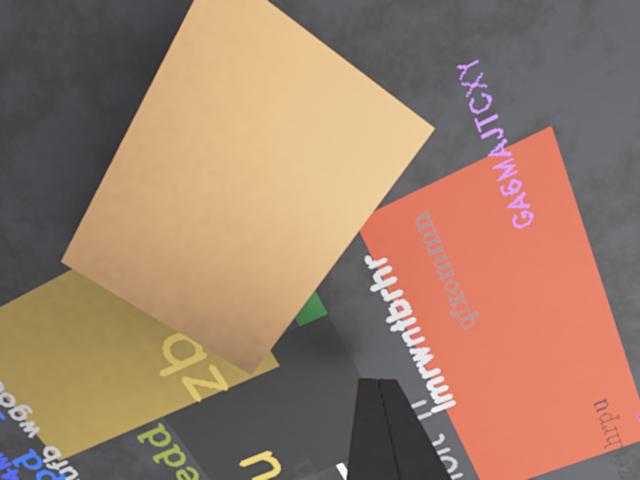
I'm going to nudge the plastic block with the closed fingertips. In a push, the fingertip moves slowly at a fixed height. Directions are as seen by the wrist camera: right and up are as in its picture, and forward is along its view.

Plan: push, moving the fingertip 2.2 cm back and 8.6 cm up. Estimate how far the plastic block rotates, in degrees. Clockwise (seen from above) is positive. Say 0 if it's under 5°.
-19

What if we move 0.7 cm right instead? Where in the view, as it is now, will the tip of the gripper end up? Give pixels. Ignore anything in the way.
(396, 389)

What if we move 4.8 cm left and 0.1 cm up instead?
(238, 386)

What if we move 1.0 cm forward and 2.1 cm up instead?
(372, 322)
